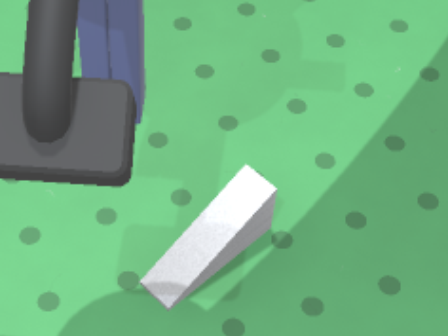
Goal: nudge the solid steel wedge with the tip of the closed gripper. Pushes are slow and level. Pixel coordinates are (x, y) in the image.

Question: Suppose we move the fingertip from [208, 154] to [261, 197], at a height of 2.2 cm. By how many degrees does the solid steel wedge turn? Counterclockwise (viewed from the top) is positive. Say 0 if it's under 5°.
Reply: -36
